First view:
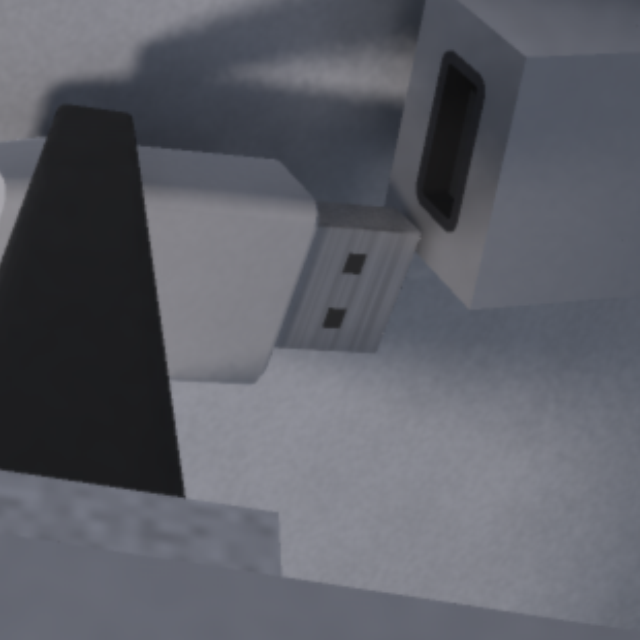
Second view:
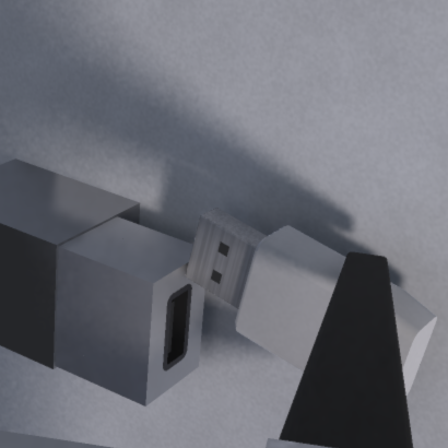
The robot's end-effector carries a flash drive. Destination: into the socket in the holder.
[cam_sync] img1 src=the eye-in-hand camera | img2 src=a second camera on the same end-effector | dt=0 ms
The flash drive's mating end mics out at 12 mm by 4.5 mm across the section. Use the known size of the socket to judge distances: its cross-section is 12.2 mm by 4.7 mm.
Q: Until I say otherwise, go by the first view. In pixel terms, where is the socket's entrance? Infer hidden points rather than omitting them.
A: [449, 141]
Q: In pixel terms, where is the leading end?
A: [387, 281]
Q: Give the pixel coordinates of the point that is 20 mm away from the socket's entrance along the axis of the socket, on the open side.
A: [227, 154]
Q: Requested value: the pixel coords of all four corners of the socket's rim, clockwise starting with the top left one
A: [449, 61], [478, 87], [450, 221], [422, 192]
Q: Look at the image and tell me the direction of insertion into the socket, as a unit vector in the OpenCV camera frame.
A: [0.95, -0.02, 0.32]
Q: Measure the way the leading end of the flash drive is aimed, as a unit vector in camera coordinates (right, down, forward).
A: [0.91, 0.13, 0.41]
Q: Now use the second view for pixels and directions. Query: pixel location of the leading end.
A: [200, 241]
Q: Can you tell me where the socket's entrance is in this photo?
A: [177, 327]
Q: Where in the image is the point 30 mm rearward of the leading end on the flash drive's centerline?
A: [355, 333]
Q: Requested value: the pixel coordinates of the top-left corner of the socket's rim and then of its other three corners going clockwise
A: [171, 300], [188, 289], [183, 353], [166, 365]
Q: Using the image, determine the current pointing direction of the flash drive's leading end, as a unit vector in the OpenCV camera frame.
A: [-0.82, -0.43, 0.38]
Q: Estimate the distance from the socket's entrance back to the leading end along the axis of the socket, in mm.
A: 1 mm
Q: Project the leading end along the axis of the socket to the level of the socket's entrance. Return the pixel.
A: [193, 239]
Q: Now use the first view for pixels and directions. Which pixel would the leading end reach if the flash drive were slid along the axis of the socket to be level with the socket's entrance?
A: [399, 280]
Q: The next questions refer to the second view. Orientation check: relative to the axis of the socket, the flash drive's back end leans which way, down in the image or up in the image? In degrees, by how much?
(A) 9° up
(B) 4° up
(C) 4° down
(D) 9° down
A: D
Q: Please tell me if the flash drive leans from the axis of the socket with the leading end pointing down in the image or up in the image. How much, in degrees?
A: Up, 9°
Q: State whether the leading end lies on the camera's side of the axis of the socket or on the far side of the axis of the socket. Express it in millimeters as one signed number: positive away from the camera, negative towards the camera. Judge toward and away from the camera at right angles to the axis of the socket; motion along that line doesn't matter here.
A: -6
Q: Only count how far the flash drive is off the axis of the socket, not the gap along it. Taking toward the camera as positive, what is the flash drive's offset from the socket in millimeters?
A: 6 mm
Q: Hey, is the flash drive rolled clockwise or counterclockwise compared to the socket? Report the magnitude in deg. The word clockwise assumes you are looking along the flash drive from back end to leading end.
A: 0°
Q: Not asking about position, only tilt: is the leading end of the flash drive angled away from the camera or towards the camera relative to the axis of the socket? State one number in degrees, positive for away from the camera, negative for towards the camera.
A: -4
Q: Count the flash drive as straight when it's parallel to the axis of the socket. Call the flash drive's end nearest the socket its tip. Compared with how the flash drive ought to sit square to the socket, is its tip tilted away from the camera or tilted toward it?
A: Toward it
